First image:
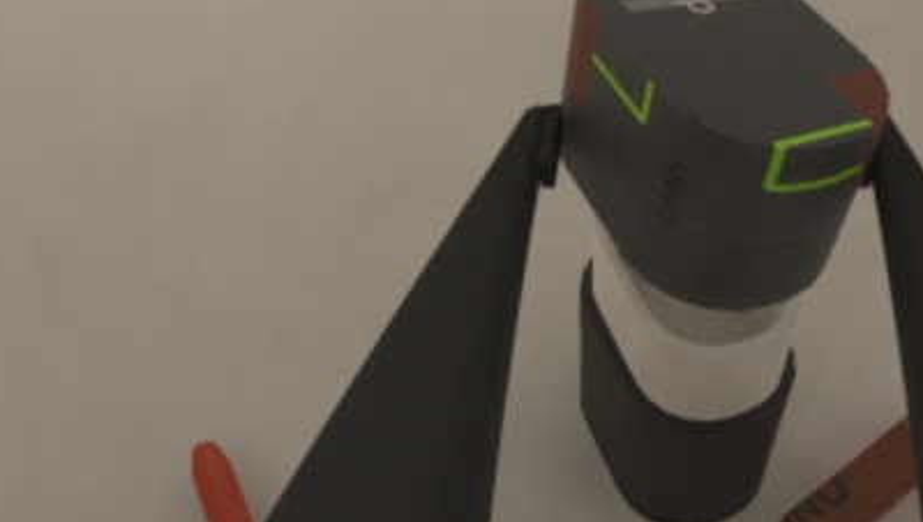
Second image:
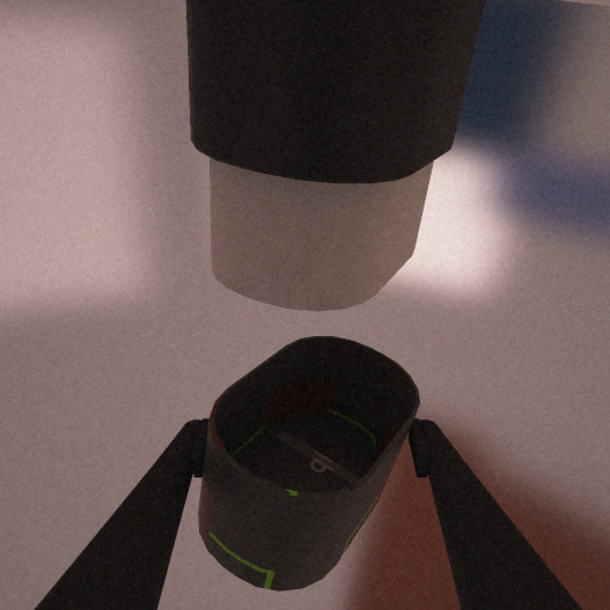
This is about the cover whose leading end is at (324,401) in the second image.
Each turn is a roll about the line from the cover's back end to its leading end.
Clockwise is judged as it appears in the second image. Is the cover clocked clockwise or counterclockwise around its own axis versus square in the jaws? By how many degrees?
31° clockwise

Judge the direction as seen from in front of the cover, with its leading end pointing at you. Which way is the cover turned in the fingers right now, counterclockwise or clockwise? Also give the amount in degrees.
31° clockwise
